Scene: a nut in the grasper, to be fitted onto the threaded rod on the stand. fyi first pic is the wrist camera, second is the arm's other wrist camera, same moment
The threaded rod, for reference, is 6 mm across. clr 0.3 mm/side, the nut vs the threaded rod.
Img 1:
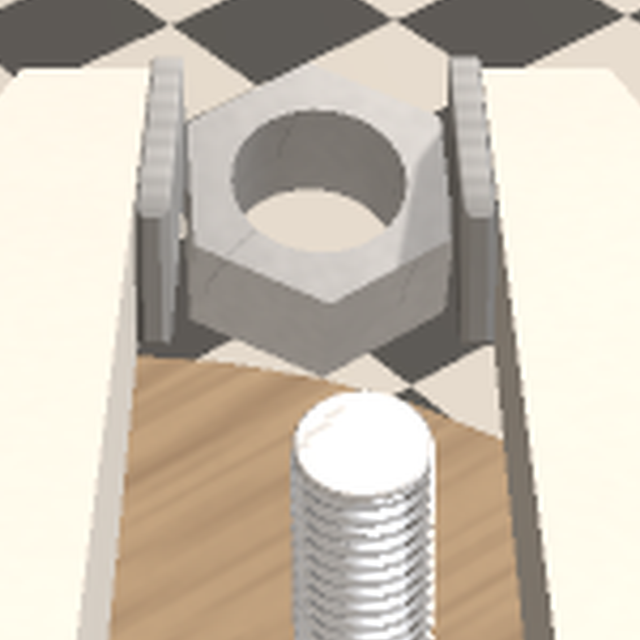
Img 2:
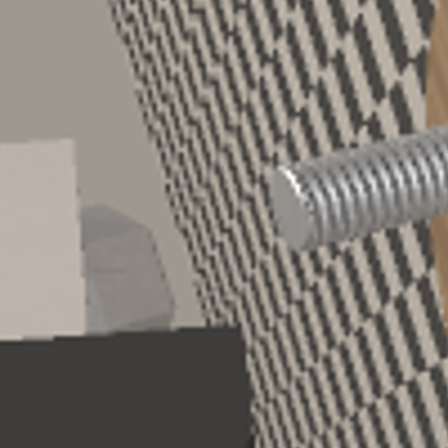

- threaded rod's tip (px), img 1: (362, 442)
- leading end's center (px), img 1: (311, 259)
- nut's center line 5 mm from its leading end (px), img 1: (318, 181)
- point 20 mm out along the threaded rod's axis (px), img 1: (362, 81)
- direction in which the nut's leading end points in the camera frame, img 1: [-0.05, 0.69, 0.72]
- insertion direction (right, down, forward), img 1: [0.01, 0.79, 0.61]
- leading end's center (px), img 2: (133, 283)
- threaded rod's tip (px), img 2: (287, 210)
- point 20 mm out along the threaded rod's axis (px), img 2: (1, 283)
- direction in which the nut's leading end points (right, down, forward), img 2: [0.86, -0.23, 0.46]
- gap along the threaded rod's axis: 11.4 mm
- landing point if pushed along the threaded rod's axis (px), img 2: (294, 241)
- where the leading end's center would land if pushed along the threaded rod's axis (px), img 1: (314, 457)
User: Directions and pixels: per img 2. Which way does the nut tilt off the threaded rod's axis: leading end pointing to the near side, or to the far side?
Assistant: far side
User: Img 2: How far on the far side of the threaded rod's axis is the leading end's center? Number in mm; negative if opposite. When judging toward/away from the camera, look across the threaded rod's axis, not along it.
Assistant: +0.3
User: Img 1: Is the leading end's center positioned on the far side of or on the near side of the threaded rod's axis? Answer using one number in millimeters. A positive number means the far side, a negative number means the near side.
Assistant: -0.8
